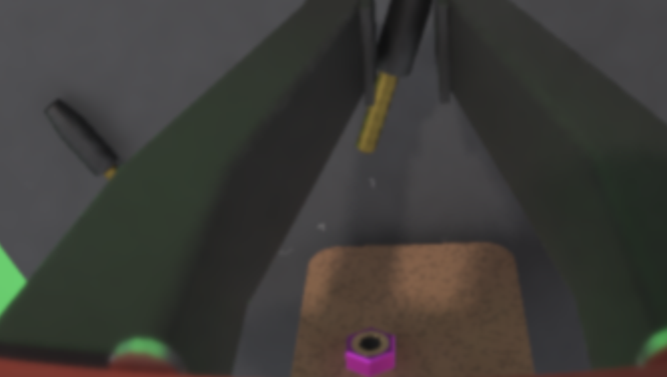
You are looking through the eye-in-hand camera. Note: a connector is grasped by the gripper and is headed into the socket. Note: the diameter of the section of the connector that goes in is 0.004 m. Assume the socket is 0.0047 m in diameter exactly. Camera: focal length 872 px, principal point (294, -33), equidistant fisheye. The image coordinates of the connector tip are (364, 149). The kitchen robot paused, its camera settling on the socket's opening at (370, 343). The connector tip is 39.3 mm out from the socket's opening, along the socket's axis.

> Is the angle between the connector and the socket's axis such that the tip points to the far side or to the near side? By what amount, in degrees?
Far side, 1 degree

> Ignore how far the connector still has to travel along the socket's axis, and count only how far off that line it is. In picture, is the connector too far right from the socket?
Yes

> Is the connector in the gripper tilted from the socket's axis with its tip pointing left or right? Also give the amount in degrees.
Left, 18 degrees

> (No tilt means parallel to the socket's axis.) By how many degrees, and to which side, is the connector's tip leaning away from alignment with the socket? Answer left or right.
18 degrees, left

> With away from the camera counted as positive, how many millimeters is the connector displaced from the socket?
12 mm

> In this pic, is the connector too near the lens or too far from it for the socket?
Too far

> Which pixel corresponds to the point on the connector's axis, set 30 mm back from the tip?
(409, 8)

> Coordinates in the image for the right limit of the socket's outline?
(381, 342)

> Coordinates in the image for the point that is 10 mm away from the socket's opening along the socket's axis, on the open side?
(368, 306)

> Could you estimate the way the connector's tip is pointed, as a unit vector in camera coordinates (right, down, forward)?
[-0.24, 0.92, 0.32]

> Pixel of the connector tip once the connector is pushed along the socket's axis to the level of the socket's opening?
(371, 307)
